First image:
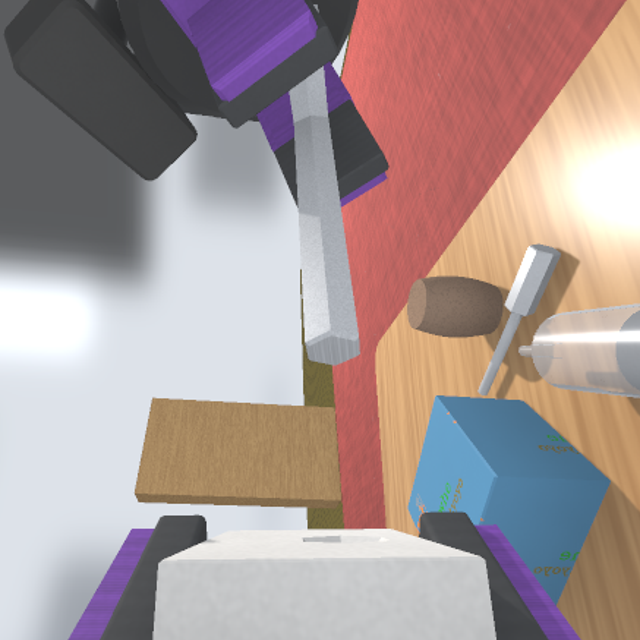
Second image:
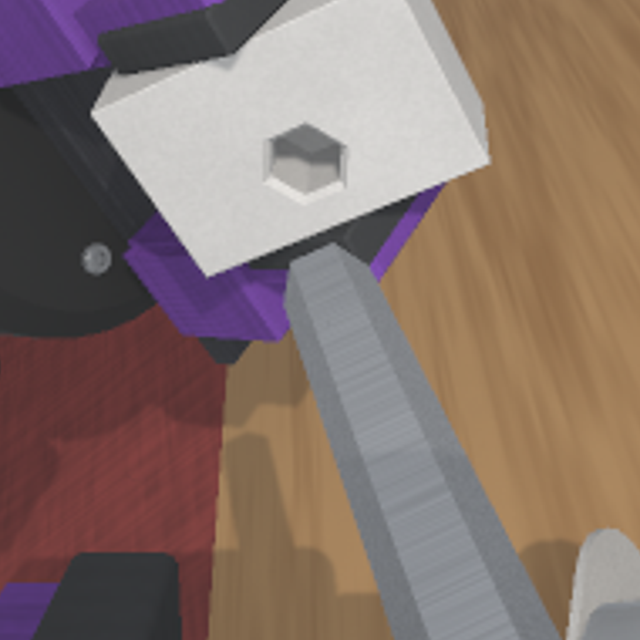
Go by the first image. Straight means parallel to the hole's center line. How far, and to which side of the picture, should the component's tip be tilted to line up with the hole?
2° to the left
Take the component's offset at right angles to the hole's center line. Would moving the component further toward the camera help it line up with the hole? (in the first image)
Yes
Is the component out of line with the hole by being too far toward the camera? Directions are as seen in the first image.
No
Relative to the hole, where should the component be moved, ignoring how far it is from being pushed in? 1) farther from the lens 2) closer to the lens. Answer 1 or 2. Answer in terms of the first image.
2
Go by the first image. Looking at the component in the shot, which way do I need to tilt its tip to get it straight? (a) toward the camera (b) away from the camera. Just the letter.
b
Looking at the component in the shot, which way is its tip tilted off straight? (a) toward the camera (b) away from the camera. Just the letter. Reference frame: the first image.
a
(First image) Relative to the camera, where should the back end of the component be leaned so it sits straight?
Toward the camera
